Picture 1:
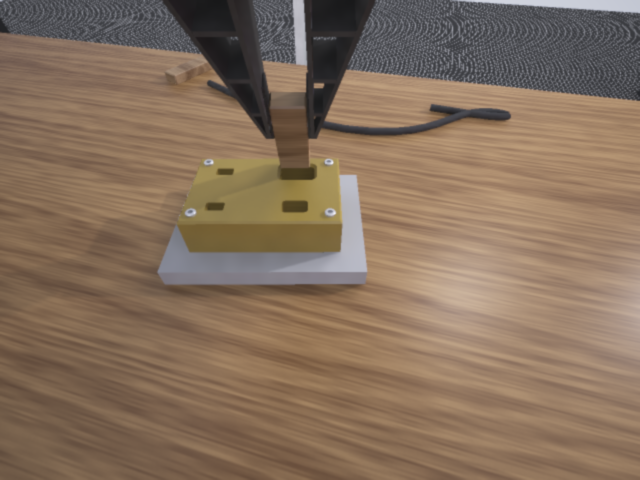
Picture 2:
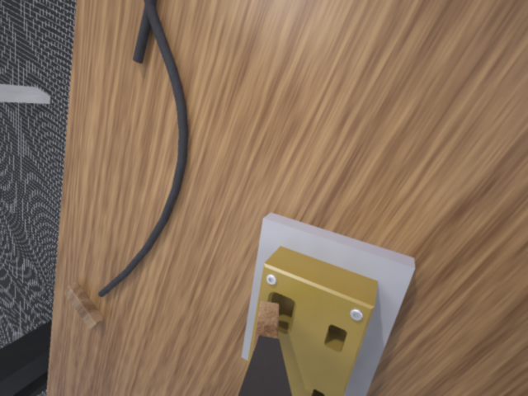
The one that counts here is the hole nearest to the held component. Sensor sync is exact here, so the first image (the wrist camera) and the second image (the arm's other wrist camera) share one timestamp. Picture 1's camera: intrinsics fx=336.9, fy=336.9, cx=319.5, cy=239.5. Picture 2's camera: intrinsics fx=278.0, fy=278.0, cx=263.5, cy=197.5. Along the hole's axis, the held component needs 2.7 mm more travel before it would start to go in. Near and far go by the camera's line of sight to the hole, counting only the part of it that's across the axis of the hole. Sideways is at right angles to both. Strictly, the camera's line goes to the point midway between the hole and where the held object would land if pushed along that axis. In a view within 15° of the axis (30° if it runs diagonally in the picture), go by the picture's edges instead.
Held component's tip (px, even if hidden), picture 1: (295, 161)
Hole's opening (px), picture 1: (297, 171)
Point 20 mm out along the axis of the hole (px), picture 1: (294, 137)
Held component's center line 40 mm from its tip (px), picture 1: (288, 106)
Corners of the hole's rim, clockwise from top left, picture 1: (280, 165), (314, 164), (314, 178), (279, 178)
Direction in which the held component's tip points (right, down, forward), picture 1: [0.00, 0.35, 0.94]
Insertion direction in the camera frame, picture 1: [0.00, 0.66, 0.75]
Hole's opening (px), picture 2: (279, 313)
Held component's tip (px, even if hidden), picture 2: (267, 314)
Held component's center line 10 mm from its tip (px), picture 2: (266, 330)
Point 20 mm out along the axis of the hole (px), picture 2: (261, 343)
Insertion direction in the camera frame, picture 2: [0.43, -0.25, 0.87]
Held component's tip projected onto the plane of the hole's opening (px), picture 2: (269, 310)
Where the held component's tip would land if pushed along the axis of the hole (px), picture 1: (295, 165)
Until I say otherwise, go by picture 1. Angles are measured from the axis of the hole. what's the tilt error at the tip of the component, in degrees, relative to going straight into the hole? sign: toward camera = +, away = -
-21°
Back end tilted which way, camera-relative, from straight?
Toward the camera.
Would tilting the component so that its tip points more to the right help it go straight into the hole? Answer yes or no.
no
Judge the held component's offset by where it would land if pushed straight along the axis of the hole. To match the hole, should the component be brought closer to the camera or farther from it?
Closer
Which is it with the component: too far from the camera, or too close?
Too far from the camera, 5.0 mm.
